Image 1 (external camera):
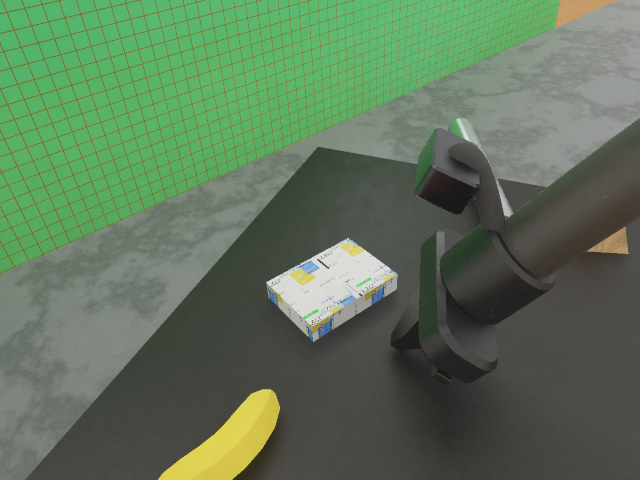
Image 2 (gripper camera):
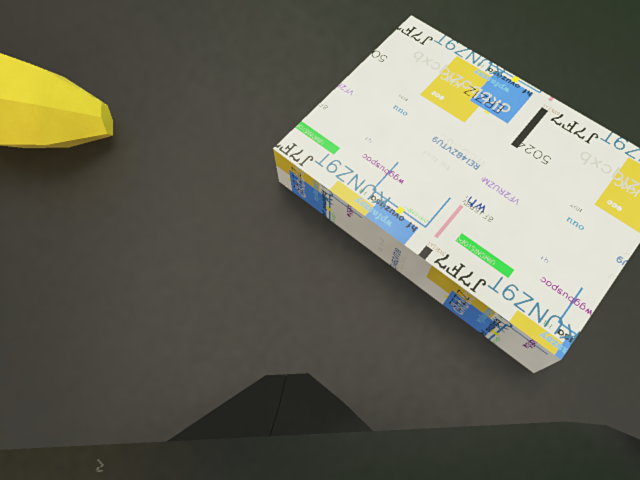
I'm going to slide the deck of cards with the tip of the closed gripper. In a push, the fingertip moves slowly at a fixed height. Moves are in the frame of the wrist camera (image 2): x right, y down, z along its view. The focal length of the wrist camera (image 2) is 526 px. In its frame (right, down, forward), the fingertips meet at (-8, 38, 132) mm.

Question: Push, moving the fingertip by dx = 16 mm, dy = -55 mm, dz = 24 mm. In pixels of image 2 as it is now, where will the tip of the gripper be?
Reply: (346, 181)

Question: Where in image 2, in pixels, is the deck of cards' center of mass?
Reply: (466, 178)

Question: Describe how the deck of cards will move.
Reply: It slides, and turns clockwise by about 15° (seen from above).

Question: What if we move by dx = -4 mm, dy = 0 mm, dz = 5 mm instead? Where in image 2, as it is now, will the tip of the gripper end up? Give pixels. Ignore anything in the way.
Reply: (274, 384)

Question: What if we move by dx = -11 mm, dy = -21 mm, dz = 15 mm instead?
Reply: (253, 301)
